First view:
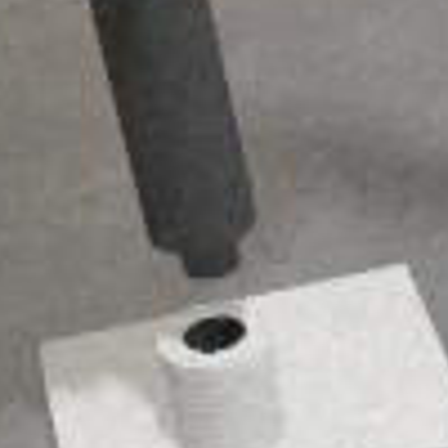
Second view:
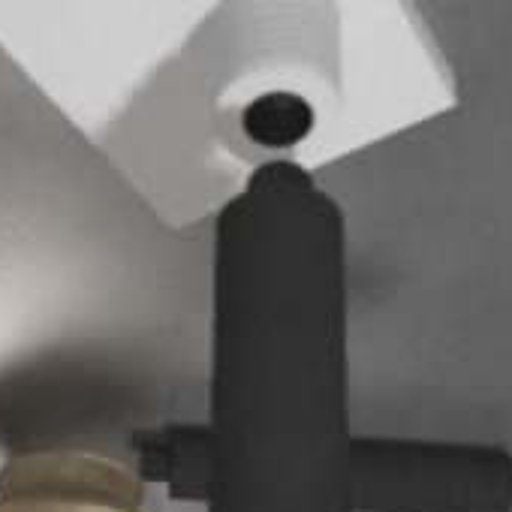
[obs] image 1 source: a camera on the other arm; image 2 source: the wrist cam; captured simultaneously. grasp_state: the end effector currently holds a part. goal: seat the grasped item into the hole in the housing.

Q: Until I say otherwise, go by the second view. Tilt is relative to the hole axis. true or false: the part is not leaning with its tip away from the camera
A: true
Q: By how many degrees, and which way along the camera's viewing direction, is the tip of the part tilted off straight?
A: 3.0° toward the camera
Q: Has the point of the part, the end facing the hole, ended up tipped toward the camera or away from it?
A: Toward the camera
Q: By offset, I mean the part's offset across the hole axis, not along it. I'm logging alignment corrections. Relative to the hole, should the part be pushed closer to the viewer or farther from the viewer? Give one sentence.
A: It should be pushed farther from the viewer.
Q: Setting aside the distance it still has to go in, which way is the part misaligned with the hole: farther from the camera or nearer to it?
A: Nearer
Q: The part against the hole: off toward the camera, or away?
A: toward the camera
